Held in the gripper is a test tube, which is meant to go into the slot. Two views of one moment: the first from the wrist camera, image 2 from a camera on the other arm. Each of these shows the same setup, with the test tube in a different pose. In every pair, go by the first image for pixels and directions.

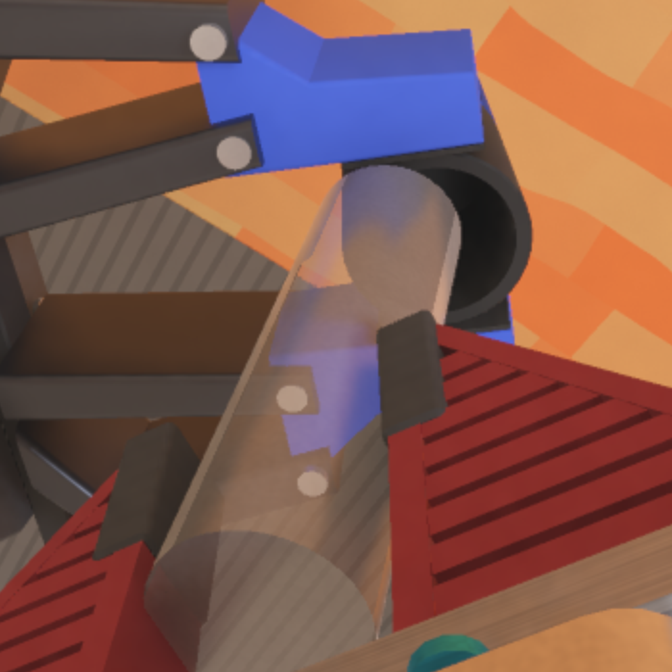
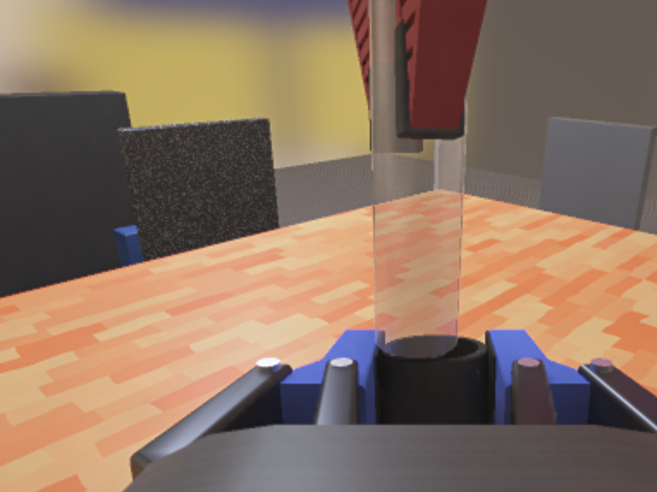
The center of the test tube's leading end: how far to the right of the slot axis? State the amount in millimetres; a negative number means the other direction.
-6

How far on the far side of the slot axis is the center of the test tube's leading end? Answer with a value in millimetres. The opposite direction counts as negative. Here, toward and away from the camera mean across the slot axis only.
-4

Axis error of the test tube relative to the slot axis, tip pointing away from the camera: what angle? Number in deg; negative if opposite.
-2

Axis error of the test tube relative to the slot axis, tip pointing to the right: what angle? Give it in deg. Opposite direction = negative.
11

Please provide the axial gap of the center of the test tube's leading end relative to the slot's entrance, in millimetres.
3 mm

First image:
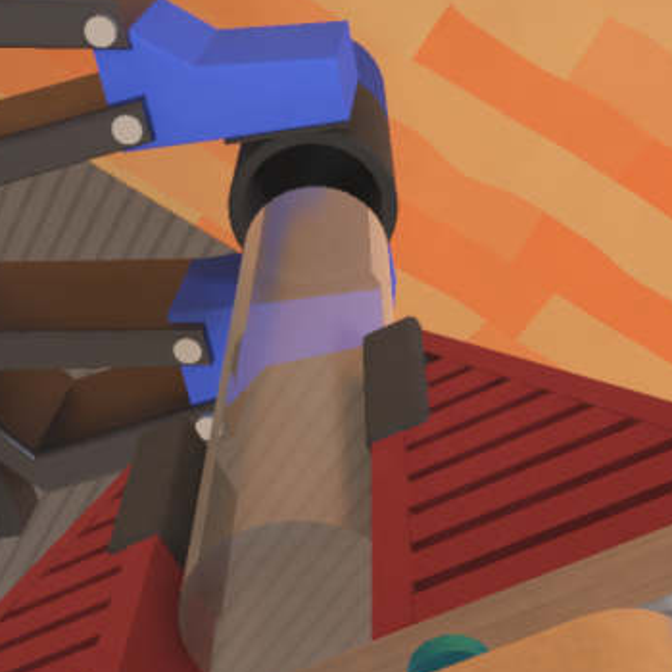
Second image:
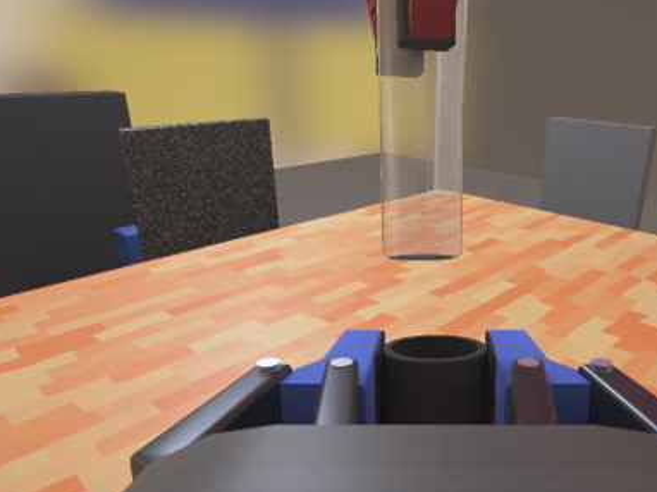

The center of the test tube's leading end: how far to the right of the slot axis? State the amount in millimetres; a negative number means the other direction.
1

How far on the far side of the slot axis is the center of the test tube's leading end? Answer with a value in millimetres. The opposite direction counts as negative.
-3

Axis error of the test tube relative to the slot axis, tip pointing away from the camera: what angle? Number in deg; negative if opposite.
0

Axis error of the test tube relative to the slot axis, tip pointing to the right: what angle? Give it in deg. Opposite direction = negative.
0

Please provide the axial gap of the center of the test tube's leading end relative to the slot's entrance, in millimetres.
22 mm

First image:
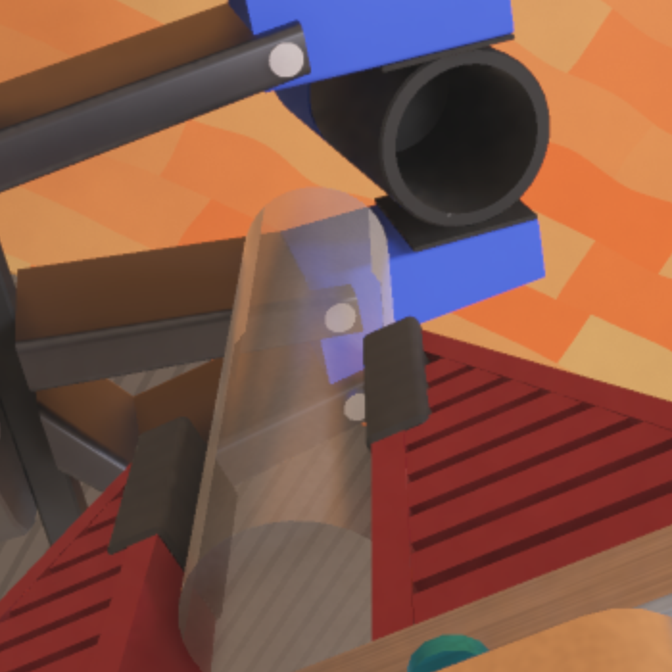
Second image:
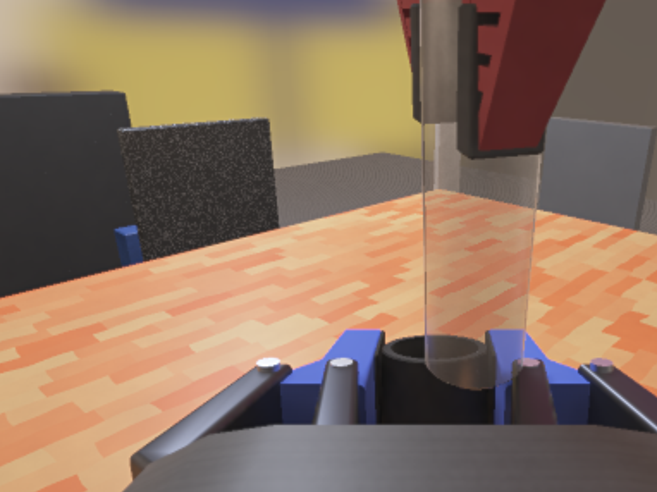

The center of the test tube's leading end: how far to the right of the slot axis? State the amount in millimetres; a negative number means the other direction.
-24

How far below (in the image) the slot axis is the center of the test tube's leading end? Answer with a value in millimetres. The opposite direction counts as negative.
13

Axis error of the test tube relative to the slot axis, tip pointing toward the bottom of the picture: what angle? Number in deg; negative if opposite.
-4

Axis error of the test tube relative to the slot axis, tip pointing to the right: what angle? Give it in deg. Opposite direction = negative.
18

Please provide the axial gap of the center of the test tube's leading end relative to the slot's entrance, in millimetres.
4 mm

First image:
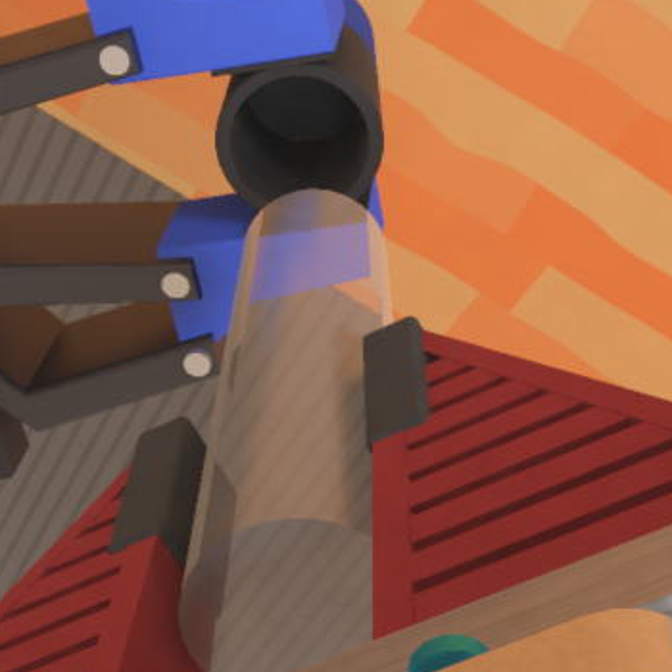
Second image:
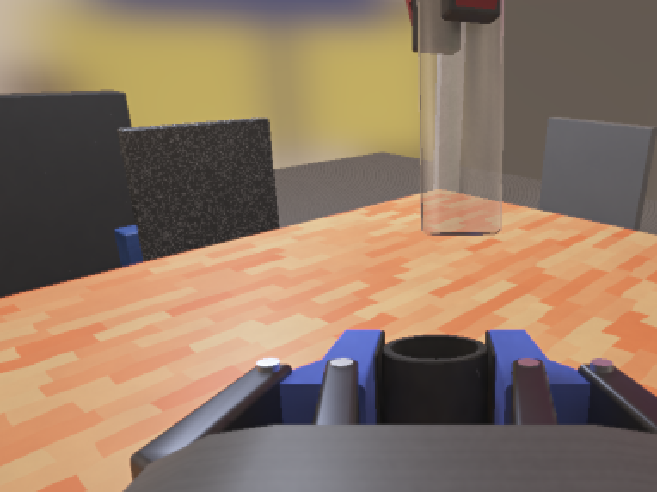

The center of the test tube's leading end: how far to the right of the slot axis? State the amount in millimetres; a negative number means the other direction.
3

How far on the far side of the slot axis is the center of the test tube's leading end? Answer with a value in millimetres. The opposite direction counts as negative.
6

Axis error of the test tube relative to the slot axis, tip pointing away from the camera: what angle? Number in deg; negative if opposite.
0

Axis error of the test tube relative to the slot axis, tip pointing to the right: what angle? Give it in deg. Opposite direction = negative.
0

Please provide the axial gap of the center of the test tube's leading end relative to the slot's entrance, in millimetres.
28 mm

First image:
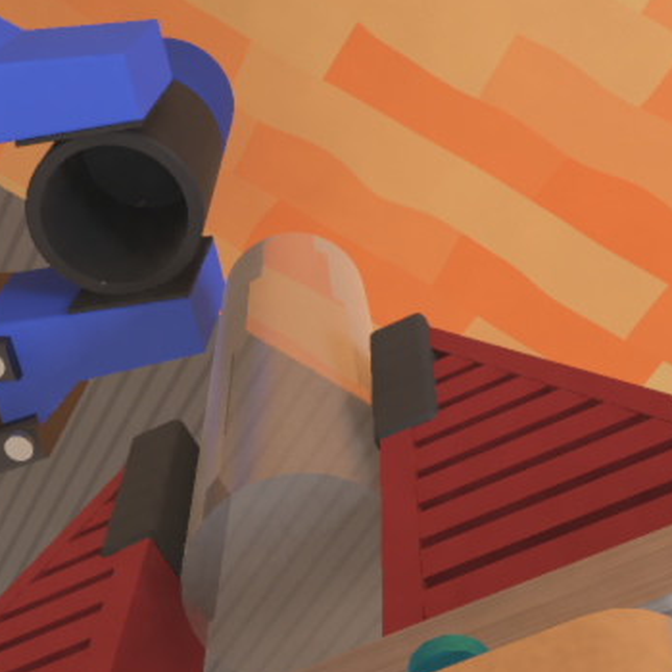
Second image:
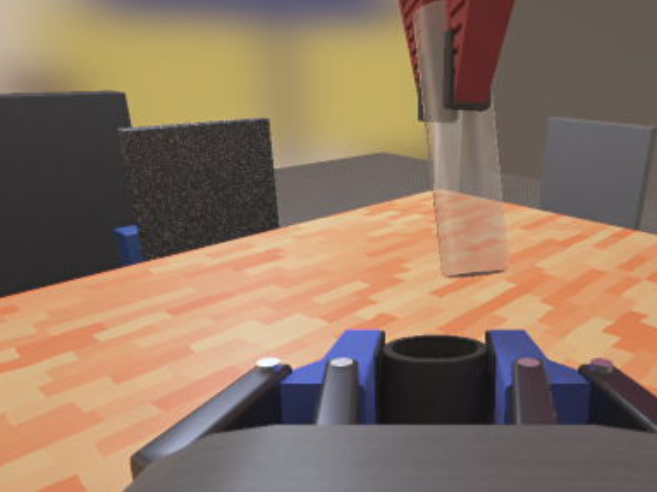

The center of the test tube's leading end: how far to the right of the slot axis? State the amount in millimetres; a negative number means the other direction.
28

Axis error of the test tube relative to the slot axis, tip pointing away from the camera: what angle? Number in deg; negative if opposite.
7

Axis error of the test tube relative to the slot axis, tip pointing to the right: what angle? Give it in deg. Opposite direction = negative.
0

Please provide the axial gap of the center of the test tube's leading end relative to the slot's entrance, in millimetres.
15 mm
